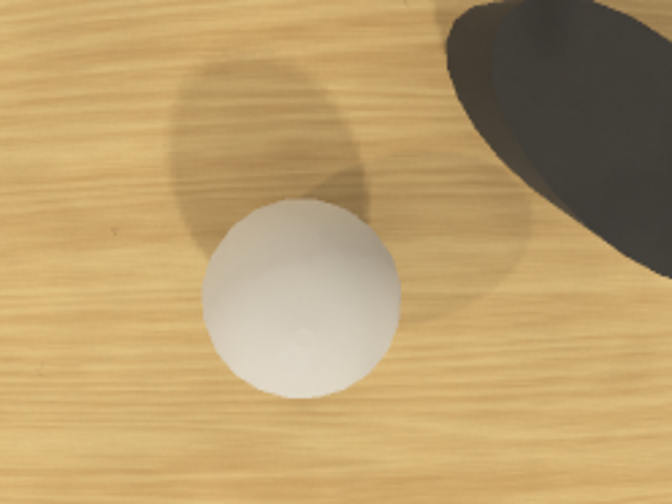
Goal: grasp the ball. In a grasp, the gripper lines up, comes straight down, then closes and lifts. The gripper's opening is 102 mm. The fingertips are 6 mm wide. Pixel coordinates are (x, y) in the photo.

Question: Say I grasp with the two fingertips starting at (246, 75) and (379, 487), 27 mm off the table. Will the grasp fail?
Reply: No
